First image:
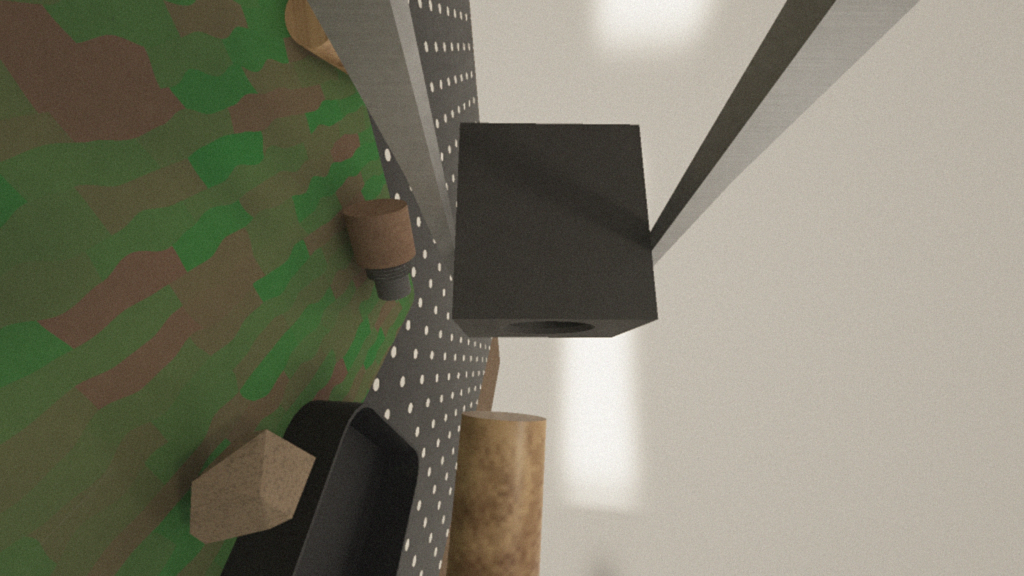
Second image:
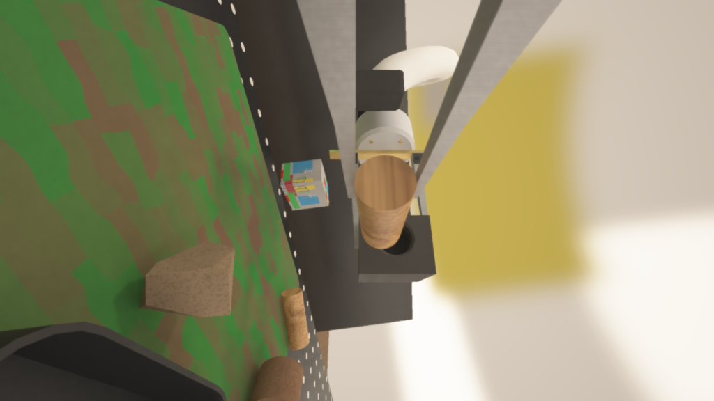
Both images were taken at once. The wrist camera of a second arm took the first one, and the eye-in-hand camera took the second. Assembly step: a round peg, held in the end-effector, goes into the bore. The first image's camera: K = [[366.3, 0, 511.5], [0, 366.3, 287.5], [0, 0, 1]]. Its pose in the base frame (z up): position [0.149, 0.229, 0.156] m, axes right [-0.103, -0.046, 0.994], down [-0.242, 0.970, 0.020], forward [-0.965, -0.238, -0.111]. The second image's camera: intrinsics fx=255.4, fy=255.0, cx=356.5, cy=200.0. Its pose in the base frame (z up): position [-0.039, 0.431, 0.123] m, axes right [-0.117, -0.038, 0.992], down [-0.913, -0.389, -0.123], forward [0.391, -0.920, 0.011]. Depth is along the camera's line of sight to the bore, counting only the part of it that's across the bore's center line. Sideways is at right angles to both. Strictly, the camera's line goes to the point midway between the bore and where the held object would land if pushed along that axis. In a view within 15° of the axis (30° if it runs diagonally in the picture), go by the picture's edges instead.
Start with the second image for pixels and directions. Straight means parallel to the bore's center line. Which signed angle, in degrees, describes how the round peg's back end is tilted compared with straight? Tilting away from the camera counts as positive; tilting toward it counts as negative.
-2°

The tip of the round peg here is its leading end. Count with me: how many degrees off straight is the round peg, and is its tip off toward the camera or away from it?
2 degrees, away from the camera.

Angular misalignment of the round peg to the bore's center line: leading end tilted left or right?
right

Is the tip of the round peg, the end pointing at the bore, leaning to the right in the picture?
Yes

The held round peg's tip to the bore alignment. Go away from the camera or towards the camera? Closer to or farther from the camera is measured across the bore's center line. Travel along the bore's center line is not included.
away

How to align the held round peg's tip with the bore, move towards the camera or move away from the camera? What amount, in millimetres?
away, 8 mm

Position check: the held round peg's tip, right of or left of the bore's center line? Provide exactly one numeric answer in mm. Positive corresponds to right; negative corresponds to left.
-13

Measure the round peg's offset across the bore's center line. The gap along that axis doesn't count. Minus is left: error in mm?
-13 mm

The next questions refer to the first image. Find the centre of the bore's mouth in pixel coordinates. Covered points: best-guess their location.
x=547, y=328

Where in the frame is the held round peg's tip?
x=504, y=415

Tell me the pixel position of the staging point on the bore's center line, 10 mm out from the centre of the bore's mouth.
x=548, y=356

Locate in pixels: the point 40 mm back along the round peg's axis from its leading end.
x=495, y=545

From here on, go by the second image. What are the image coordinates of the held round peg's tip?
x=380, y=229

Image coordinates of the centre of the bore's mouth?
x=395, y=237

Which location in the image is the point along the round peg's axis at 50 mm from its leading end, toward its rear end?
x=383, y=205

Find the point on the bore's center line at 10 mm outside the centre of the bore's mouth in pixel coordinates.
x=397, y=234

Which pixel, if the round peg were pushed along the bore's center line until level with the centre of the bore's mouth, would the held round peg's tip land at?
x=377, y=239

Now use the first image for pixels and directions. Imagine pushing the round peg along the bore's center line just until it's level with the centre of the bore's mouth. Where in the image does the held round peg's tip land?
x=504, y=328
